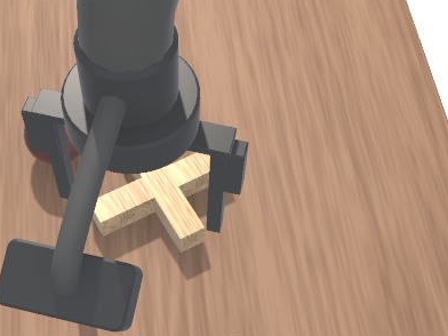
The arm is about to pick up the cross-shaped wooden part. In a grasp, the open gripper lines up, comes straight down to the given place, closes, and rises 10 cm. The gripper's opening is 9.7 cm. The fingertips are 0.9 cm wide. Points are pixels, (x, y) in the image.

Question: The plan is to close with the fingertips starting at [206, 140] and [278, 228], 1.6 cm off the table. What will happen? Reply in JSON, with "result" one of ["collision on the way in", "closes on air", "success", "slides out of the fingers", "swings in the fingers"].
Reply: {"result": "slides out of the fingers"}
